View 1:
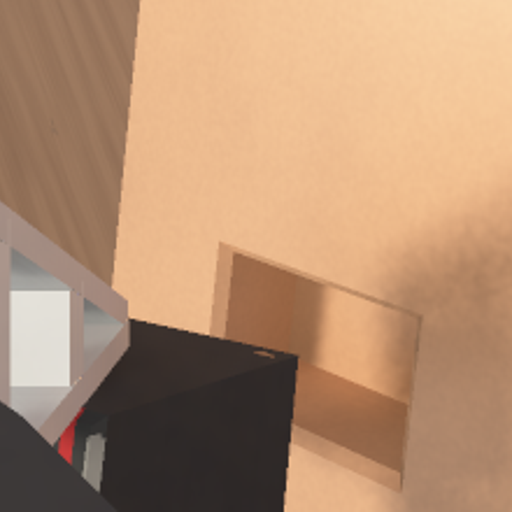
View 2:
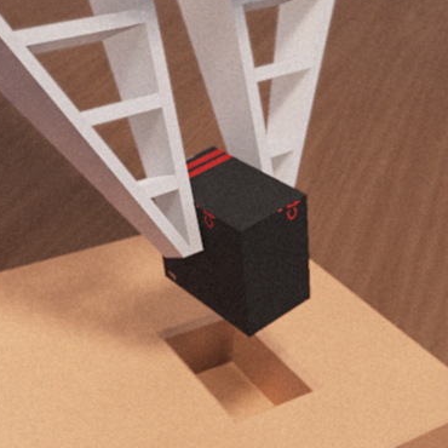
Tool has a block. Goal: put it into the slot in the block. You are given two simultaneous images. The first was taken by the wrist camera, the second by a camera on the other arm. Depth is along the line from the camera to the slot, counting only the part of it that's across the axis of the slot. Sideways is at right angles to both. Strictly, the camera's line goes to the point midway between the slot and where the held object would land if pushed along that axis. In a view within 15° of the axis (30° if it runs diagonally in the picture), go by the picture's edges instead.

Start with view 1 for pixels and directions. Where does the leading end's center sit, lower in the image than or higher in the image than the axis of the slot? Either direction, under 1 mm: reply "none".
none
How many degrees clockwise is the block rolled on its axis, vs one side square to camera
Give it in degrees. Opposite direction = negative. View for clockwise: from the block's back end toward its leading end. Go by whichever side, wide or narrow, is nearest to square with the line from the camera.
24
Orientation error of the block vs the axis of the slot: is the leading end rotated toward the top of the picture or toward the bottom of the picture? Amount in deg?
Down, 7°
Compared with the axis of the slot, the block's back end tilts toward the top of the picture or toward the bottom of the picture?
Up
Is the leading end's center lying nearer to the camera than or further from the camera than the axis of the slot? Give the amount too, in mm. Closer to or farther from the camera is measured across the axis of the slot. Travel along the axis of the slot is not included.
Nearer, 1 mm
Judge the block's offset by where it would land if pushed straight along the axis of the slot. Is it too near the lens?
Yes
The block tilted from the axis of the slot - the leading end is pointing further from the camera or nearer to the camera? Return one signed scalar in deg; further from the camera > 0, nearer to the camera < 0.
6
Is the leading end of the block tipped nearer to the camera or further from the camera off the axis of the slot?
Further
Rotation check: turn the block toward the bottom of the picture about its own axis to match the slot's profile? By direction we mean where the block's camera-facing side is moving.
Yes
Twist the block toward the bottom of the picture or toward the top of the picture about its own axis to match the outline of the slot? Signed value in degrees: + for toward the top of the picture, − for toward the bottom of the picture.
-8
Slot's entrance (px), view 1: (305, 360)
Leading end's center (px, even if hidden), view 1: (198, 409)
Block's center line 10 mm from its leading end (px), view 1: (110, 440)
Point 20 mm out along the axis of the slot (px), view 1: (152, 443)
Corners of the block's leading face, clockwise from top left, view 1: (123, 321), (296, 360), (282, 508), (108, 455)
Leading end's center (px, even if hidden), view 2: (235, 289)
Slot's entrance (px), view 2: (236, 358)
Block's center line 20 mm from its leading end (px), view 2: (226, 191)
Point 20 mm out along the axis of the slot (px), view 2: (243, 264)
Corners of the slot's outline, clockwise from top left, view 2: (164, 333), (235, 310), (314, 385), (236, 416)
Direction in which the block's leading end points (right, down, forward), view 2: [0.10, 0.86, 0.50]
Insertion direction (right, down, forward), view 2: [-0.04, 0.90, 0.44]
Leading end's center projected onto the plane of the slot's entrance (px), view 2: (230, 359)
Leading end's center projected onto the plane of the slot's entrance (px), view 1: (308, 352)
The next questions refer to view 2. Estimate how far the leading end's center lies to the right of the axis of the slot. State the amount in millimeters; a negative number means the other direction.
-1
